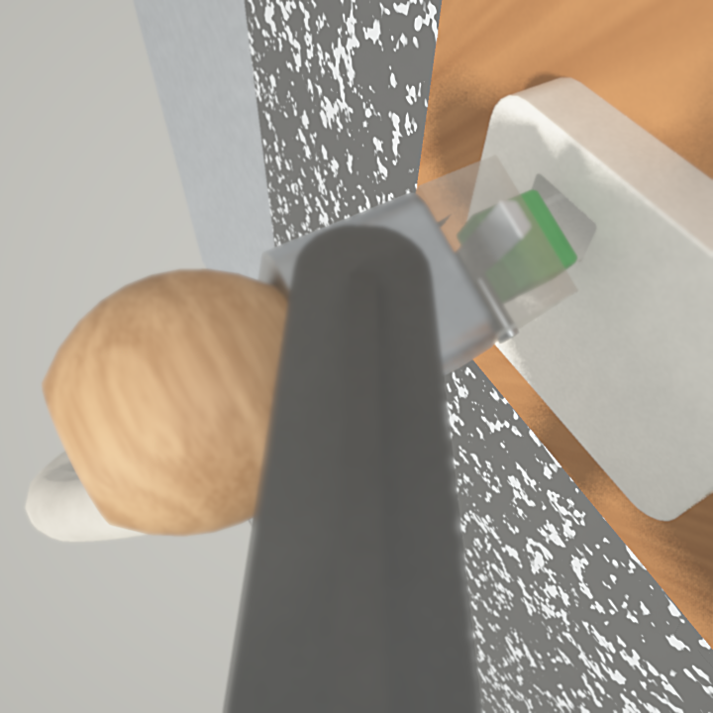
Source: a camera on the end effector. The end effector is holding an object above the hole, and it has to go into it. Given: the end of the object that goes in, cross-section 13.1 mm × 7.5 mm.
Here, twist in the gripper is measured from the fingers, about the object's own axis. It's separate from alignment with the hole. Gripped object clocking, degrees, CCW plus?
-22°
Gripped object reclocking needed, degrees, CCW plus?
+22°
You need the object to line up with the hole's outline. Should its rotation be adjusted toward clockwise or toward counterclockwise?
It should be adjusted toward counterclockwise.
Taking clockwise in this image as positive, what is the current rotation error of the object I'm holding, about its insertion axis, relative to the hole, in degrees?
+22°
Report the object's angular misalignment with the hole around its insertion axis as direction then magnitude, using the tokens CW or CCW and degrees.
CW 22
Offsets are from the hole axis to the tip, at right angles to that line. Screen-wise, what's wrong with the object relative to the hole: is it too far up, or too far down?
It's too far down on the screen.
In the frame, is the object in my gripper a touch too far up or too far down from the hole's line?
down
